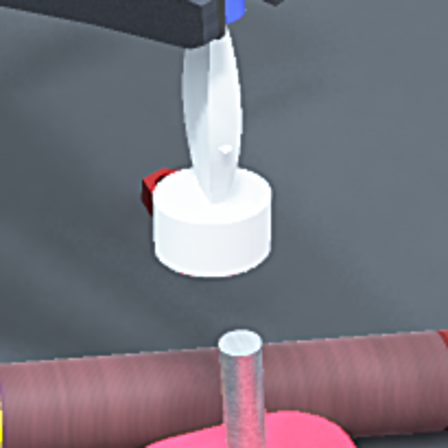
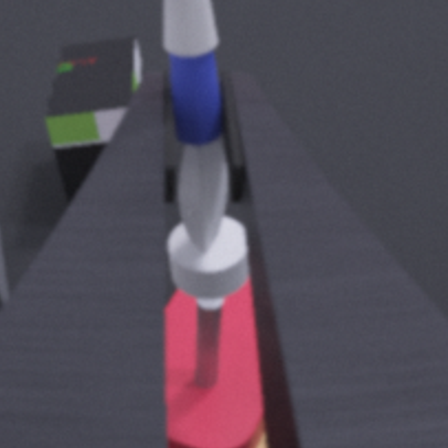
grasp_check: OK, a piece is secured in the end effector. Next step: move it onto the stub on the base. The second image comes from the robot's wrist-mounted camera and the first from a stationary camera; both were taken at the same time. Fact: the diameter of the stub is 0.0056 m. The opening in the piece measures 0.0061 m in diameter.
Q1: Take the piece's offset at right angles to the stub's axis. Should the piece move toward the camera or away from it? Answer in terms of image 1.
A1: toward
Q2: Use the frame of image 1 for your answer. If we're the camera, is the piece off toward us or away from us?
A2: away from us
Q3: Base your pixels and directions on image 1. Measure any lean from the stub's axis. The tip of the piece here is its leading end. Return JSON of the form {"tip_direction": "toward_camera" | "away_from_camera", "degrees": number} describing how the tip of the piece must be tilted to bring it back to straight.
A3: {"tip_direction": "away_from_camera", "degrees": 4}
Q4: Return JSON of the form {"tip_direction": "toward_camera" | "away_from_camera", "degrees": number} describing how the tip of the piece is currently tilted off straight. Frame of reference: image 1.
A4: {"tip_direction": "toward_camera", "degrees": 4}
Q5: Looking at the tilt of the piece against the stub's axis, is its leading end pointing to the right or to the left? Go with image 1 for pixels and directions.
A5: left
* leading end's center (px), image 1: (212, 247)
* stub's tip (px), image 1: (240, 343)
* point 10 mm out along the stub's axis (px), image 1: (236, 284)
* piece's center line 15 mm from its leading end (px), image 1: (211, 150)
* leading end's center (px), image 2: (210, 271)
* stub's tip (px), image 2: (210, 299)
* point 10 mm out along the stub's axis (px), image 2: (211, 267)
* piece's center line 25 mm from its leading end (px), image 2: (202, 176)
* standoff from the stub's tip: 13.6 mm
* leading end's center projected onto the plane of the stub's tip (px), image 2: (208, 315)
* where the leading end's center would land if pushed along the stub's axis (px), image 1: (217, 327)
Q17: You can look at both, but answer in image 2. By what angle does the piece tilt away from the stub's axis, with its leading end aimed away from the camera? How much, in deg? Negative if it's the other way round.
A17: 1
